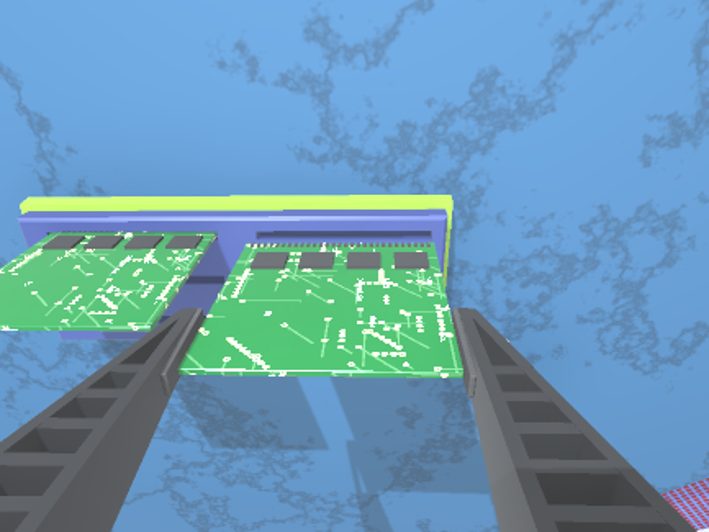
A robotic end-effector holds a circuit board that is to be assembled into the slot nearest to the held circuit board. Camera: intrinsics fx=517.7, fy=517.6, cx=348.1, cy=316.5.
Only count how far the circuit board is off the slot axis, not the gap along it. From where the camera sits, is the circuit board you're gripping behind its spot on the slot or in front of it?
In front
